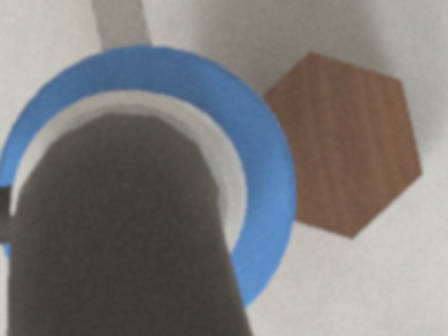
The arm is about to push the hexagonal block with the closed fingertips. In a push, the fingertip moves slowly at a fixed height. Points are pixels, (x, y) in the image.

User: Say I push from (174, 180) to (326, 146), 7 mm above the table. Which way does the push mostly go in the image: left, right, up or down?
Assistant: right

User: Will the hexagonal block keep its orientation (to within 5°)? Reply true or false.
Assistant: true
